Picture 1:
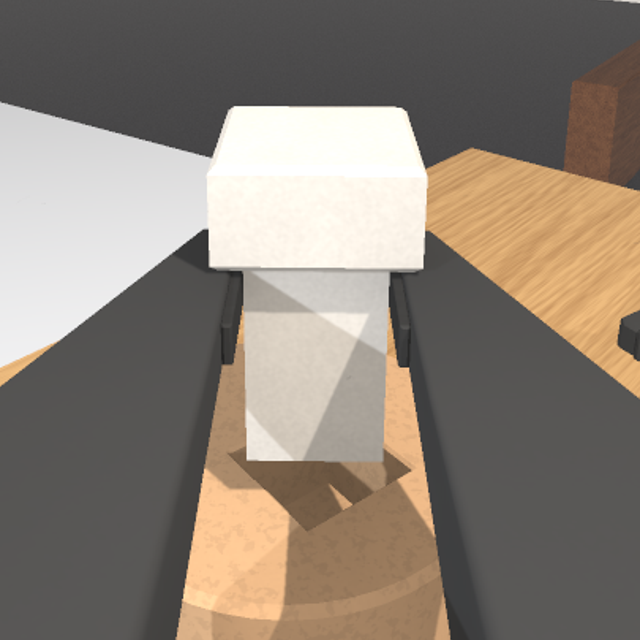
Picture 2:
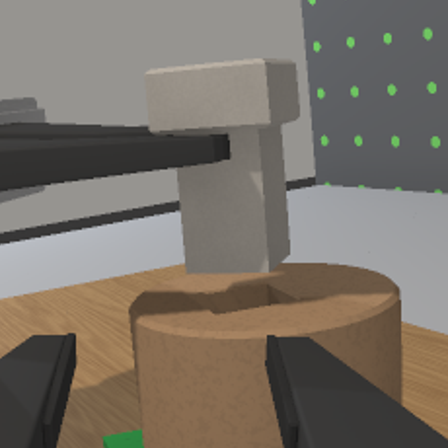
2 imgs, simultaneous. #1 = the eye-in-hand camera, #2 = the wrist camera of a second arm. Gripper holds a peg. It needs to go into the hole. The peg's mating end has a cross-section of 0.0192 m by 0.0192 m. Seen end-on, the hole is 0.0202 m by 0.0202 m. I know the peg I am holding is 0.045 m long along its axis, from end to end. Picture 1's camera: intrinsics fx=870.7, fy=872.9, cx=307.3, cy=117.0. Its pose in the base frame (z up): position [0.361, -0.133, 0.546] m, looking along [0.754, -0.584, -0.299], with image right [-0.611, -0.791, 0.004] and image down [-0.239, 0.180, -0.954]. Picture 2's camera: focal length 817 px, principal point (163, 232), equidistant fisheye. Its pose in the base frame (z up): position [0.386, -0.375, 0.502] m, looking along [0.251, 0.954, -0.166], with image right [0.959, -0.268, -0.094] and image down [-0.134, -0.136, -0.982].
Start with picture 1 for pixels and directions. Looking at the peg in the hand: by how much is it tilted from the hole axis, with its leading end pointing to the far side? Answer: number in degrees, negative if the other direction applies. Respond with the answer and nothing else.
0
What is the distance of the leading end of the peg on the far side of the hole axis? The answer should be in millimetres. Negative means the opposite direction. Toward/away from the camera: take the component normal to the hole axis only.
-0.5
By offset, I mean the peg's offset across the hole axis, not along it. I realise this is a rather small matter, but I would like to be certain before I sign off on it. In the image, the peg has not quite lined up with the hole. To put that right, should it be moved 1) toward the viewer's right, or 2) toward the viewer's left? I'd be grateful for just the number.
1
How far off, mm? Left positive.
0.7 mm
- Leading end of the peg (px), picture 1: (315, 418)
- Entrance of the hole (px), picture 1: (319, 459)
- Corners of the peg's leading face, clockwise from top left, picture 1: (256, 380), (374, 381), (382, 462), (246, 460)
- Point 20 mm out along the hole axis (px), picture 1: (320, 345)
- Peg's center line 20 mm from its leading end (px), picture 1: (315, 300)
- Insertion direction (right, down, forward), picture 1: [0.00, 0.95, 0.30]
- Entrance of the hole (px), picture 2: (243, 296)
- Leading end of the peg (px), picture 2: (240, 263)
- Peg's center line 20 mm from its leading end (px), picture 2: (233, 176)
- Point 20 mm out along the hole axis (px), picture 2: (236, 211)
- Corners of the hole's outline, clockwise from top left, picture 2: (188, 294), (266, 281), (301, 299), (216, 314)
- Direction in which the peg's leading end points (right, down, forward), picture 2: [0.09, 0.98, 0.17]
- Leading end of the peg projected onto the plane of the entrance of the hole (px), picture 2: (242, 296)
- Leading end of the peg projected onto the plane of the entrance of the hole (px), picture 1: (314, 461)
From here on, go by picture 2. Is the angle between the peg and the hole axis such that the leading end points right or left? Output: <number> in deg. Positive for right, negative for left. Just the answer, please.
0
